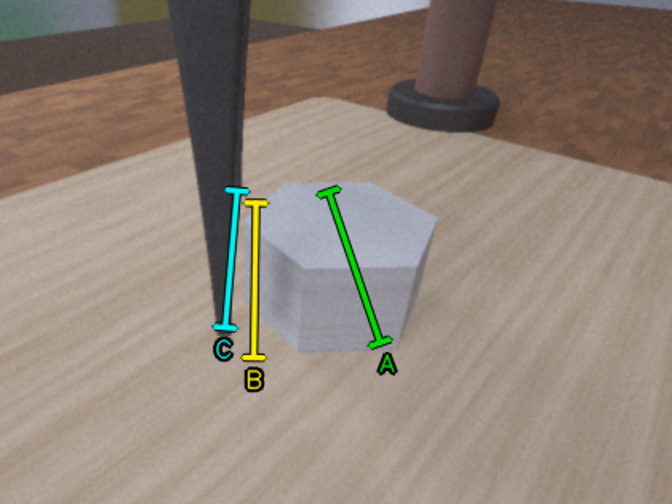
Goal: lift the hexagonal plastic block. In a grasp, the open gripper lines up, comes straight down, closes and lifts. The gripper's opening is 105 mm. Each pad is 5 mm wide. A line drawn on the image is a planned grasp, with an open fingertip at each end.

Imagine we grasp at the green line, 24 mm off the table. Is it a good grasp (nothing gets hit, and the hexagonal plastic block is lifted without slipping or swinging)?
Yes
